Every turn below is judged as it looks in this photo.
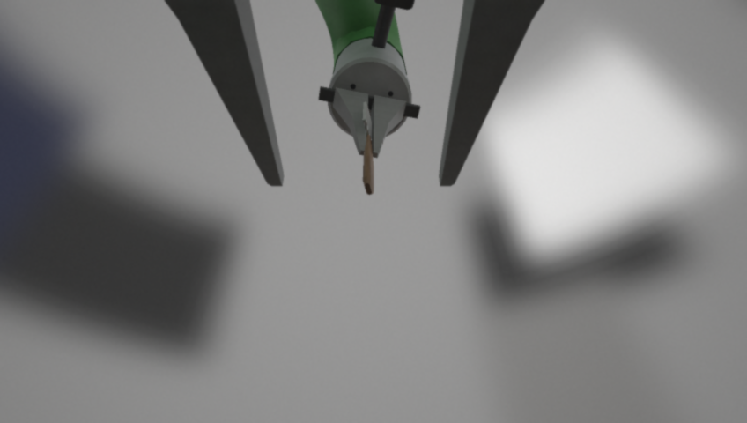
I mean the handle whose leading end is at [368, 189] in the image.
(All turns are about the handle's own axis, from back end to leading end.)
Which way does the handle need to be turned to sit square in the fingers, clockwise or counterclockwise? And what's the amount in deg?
Clockwise, 24°
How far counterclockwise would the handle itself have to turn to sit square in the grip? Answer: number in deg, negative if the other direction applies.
-24
